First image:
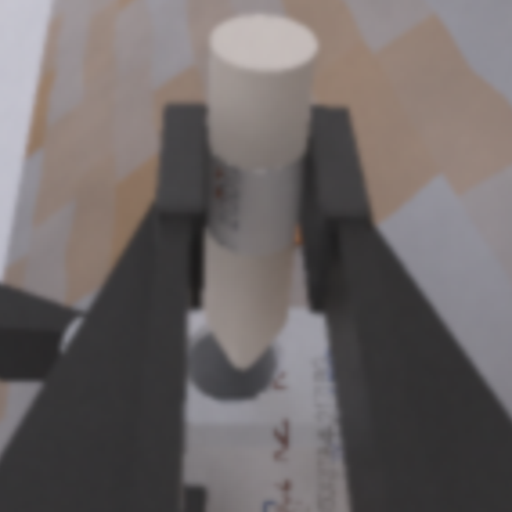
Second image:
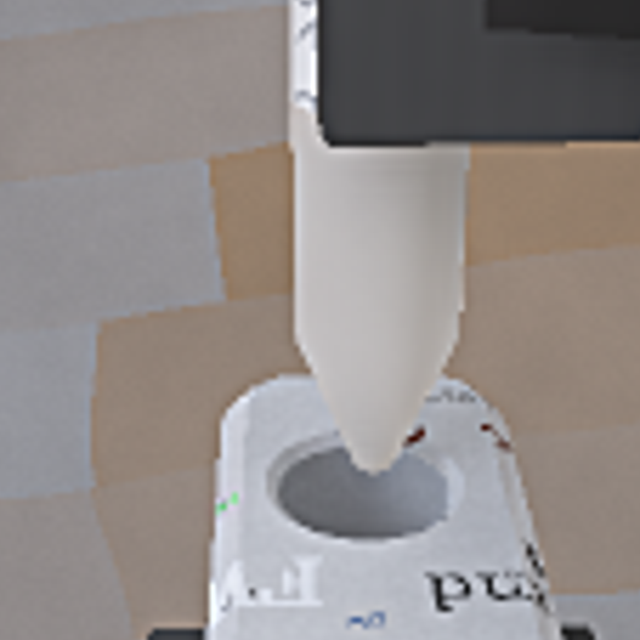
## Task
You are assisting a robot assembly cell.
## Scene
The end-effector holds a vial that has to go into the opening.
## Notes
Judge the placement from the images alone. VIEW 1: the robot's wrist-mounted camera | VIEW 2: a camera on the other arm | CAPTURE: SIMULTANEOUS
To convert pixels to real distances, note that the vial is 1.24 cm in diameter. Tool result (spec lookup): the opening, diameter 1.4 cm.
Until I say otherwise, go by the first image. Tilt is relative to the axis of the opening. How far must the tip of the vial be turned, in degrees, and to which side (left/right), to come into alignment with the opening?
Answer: 4.9 degrees, right
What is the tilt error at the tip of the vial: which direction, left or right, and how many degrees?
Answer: Left, 4.9°
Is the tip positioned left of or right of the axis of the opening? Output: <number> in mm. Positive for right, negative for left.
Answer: +1.6
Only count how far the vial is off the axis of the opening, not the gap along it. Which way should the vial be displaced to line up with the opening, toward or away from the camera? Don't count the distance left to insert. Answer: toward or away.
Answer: away
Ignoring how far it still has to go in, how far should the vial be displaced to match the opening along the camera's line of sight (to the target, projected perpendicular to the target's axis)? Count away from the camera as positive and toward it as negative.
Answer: +0.9 mm
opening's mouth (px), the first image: (231, 358)
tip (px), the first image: (242, 360)
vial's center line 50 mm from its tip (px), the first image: (260, 91)
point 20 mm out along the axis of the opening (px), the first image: (224, 267)
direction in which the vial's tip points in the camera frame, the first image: [-0.02, 0.84, 0.53]
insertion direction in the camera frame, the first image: [0.07, 0.84, 0.54]
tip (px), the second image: (373, 462)
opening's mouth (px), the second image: (364, 481)
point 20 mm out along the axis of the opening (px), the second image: (373, 246)
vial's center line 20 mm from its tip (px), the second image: (379, 218)
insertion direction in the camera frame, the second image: [0.00, 0.81, 0.59]
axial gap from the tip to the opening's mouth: 0.7 mm
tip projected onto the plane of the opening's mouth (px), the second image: (373, 470)
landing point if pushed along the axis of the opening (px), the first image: (242, 363)
